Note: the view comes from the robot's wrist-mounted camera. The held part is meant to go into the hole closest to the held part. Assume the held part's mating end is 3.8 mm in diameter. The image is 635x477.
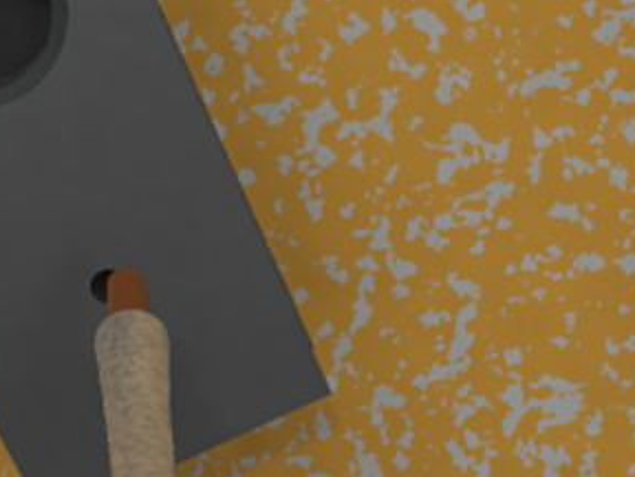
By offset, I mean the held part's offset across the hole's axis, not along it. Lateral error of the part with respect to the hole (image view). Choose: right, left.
Right
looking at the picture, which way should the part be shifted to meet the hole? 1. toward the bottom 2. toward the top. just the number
1
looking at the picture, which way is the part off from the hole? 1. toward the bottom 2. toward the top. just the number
2
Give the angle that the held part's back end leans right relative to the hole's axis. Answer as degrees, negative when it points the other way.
1
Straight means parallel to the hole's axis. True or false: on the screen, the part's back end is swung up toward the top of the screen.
False
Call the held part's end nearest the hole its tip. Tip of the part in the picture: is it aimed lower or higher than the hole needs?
higher
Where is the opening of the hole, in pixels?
(108, 286)
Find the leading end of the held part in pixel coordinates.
(126, 283)
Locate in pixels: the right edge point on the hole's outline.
(125, 286)
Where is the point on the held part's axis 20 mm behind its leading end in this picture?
(136, 400)
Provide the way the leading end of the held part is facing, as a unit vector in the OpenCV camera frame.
[-0.07, -0.54, 0.84]
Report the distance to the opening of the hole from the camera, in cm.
15.0 cm
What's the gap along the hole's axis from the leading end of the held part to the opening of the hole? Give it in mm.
Unclear when looking along the axis: probably 19 to 35 mm. A side view would settle it.
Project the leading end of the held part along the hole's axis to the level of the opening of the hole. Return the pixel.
(120, 234)
